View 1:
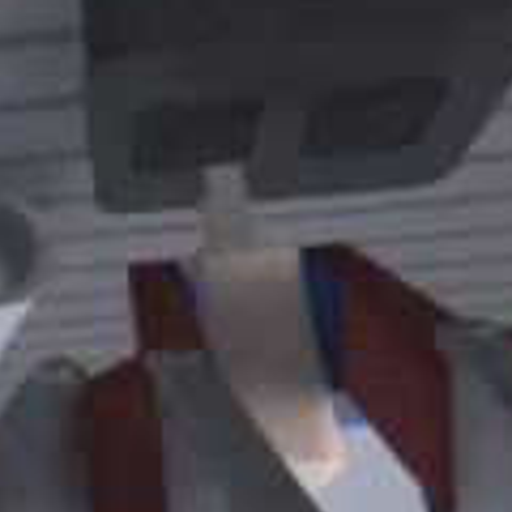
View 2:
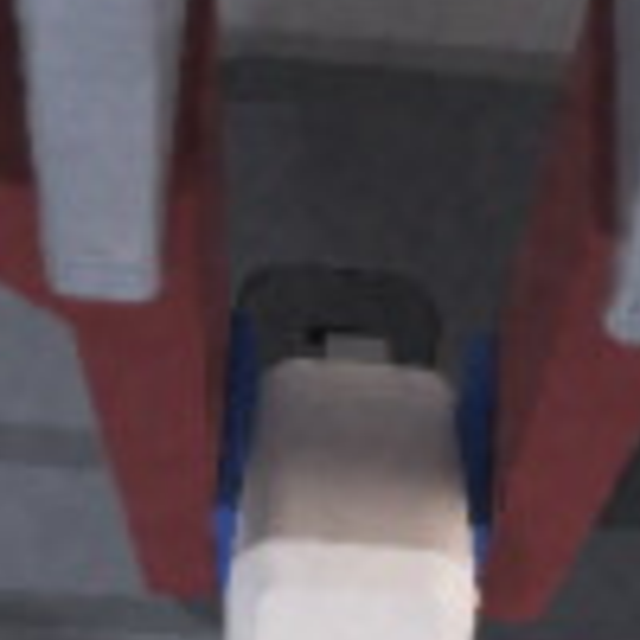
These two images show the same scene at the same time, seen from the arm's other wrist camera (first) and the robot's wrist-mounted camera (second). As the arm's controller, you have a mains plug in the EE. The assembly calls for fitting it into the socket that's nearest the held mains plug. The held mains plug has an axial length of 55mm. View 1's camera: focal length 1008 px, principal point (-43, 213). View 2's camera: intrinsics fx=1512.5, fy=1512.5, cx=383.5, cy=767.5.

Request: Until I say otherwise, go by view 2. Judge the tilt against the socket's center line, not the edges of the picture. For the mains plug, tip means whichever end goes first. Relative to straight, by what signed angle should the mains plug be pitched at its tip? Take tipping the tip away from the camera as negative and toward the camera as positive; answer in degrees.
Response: -2°

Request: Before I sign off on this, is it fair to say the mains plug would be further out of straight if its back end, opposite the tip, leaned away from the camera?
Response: Yes

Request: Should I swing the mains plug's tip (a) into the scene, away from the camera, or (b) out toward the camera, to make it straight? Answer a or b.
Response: a

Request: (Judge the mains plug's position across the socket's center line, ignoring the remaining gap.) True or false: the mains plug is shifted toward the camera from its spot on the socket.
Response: True

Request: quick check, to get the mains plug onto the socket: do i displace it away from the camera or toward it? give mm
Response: away from the camera, 4.1 mm

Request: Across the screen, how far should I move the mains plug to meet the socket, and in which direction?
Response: 2.4 mm to the left

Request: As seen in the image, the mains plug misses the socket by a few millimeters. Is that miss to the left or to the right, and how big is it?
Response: To the right, 2.4 mm

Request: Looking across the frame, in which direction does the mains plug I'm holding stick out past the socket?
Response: To the right.
